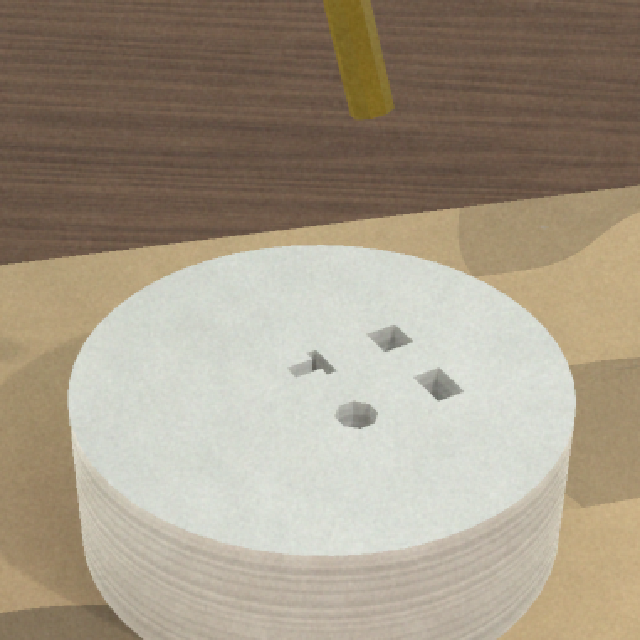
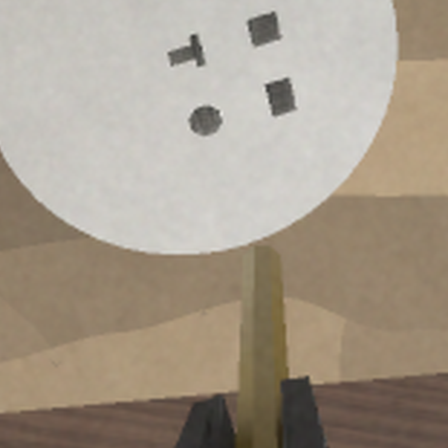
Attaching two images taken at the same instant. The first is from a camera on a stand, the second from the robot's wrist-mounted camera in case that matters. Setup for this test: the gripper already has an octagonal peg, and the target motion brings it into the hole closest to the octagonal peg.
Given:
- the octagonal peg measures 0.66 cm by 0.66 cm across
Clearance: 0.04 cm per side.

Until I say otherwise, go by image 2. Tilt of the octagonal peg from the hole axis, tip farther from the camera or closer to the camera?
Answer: Farther

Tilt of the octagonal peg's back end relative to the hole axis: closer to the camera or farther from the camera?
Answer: Closer

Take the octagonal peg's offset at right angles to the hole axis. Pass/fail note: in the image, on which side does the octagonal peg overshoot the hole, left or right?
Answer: Right

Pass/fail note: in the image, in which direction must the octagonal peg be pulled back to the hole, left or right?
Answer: Left

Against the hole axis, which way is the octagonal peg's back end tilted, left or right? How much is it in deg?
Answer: 6° left

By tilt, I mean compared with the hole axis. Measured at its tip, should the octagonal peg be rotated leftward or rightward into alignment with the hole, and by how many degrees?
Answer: Leftward, 6°

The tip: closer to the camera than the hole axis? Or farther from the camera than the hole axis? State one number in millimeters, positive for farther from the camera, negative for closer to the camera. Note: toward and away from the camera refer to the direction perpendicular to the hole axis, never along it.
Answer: -0.2
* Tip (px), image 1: [372, 111]
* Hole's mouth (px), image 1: [356, 414]
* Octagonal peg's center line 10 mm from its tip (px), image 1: [358, 50]
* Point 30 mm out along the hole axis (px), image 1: [360, 276]
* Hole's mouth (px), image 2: [205, 120]
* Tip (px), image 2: [262, 263]
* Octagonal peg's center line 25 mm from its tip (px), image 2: [262, 315]
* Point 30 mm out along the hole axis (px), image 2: [226, 183]
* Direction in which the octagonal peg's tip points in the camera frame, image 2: [0.03, -0.34, 0.94]
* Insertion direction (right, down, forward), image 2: [-0.16, -0.55, 0.82]
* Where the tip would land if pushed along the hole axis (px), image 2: [211, 118]
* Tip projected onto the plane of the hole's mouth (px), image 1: [362, 411]

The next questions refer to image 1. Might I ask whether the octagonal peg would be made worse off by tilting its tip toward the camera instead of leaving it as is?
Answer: Yes

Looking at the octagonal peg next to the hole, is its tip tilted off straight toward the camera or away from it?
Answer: Its tip is tilted off toward the camera.

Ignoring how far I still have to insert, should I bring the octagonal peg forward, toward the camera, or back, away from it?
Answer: I should bring it forward.

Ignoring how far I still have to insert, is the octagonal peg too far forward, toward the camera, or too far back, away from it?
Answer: It's too far back.

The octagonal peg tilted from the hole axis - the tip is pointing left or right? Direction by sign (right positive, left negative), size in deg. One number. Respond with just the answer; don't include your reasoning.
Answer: 15

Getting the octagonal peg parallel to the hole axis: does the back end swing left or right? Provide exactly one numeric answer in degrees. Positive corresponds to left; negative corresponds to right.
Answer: -15
